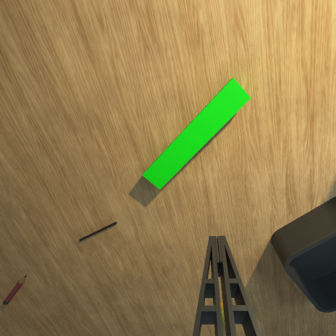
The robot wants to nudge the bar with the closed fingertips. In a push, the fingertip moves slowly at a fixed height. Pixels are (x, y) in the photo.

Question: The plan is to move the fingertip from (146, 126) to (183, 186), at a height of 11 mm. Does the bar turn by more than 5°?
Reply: Yes
